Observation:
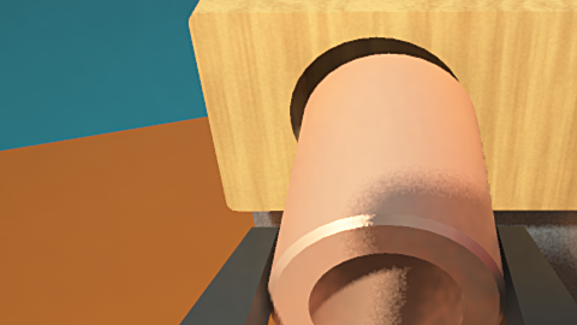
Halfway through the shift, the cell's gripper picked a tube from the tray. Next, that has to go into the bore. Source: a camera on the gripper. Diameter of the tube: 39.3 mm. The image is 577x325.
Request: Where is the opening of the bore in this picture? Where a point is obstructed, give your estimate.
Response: (378, 119)

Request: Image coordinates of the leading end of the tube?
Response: (390, 133)

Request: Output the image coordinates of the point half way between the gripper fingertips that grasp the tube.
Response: (388, 241)

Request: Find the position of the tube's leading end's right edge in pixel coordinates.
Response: (477, 136)

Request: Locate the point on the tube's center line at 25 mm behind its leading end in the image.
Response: (388, 204)

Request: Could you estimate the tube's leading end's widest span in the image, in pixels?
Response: 175

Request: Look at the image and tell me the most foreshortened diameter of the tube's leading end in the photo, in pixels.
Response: 147

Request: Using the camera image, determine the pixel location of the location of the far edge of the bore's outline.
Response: (377, 189)

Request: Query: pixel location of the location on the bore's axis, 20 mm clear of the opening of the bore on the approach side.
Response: (376, 170)

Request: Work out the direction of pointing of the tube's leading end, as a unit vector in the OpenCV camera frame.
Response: [0.00, -0.62, 0.78]

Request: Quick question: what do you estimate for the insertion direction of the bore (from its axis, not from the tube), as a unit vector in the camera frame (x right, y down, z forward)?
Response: [0.00, -0.62, 0.78]

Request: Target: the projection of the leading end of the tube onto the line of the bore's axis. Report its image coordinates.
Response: (378, 135)

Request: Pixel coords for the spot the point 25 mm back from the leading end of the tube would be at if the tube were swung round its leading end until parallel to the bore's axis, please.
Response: (388, 204)

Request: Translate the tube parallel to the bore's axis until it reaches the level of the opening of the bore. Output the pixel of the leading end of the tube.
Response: (390, 117)

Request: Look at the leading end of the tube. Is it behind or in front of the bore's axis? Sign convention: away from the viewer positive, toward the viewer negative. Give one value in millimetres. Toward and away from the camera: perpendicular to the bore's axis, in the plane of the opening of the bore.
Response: -1

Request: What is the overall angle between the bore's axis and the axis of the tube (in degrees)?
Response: 0.1
